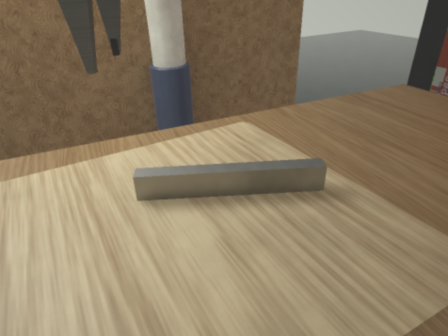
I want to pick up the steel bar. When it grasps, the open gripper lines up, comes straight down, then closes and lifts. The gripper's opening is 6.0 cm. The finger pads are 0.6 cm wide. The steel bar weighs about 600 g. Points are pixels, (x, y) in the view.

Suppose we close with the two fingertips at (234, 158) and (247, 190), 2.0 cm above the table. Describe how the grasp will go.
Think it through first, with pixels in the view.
Way in: clear.
The fingers overlap it by 0.6 cm from their tips.
Width at the pads: 1.6 cm
Once gripped, the pads press on it about 5° from head-on.
Weight: about 600 g
Center of mass: (229, 179), 1.1 cm horizontally from the middle of where it's gripped
The pads can hold that.
Answer: It's held firmly, and lifts cleanly.
